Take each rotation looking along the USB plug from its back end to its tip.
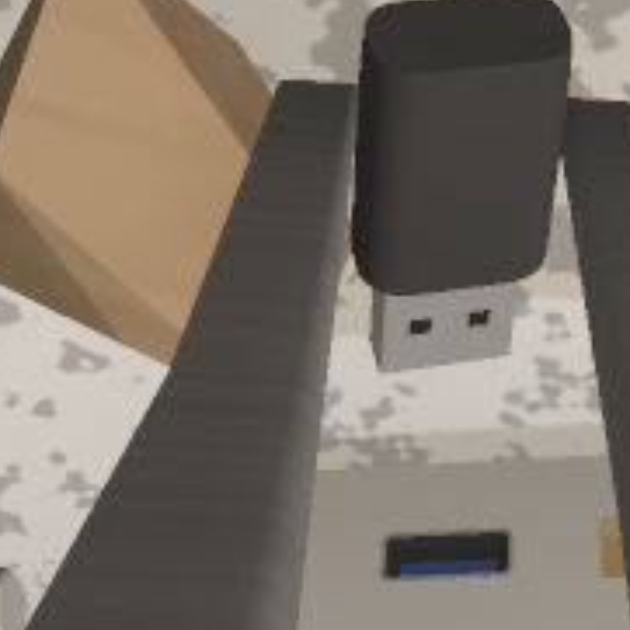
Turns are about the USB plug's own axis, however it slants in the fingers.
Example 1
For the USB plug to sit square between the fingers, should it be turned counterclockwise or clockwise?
clockwise
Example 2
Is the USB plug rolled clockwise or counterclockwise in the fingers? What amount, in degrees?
15.5 deg counterclockwise
